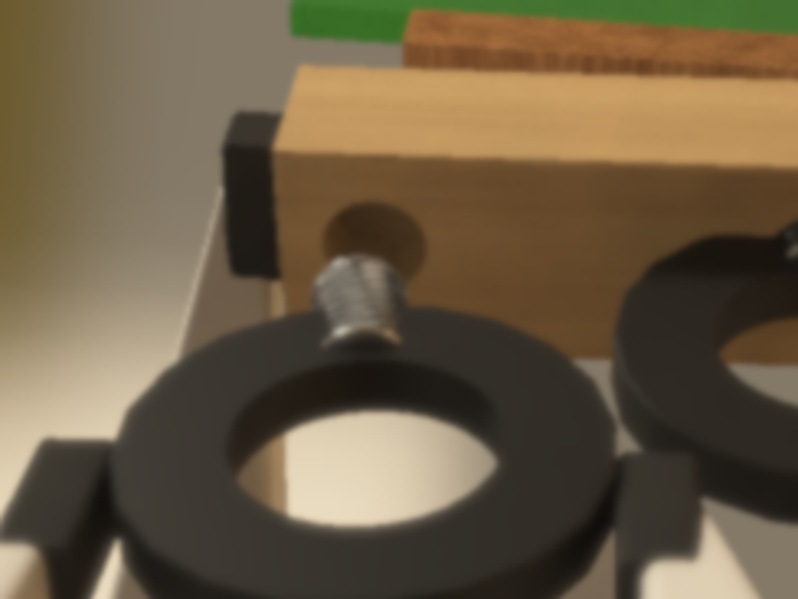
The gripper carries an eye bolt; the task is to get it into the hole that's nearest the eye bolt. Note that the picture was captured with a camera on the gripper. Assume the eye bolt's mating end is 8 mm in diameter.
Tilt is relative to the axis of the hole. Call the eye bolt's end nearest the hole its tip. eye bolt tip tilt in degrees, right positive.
-7.9
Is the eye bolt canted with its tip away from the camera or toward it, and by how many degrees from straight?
Tip away from the camera, 3.6°
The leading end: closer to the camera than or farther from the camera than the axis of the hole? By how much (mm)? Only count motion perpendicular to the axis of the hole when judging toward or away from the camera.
3 mm closer
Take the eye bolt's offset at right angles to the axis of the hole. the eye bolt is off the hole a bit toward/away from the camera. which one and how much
toward, 3 mm
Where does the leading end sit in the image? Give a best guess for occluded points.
[358, 296]
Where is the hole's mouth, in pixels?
[374, 246]
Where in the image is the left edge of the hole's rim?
[322, 236]
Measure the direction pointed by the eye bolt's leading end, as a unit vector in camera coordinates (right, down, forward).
[-0.12, -0.48, 0.87]
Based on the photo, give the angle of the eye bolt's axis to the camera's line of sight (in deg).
32.1
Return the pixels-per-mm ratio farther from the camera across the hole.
9.7
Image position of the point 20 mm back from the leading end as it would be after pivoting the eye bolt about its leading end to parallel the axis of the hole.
[325, 453]
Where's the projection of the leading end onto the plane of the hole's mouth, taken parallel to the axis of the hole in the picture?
[376, 215]
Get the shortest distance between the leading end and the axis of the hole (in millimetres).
3
